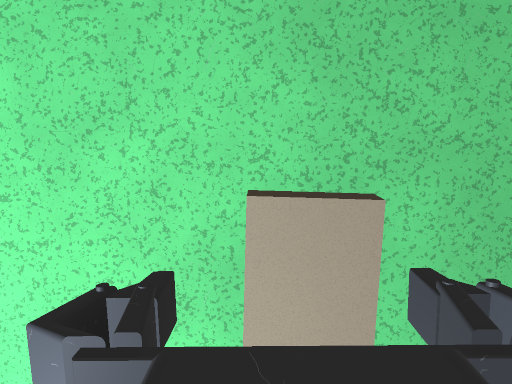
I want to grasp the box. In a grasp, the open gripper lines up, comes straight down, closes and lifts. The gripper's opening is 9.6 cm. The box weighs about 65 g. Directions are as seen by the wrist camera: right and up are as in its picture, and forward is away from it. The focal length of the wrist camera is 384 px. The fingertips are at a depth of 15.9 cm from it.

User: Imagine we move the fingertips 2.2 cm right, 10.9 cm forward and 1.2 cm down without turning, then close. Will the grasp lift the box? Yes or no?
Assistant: Yes

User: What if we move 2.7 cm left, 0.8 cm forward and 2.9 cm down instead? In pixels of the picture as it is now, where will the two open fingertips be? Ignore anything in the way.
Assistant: [117, 358] and [337, 356]

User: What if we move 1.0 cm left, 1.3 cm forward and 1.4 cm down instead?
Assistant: [159, 319] and [373, 317]

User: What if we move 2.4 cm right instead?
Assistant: [233, 296] and [466, 294]
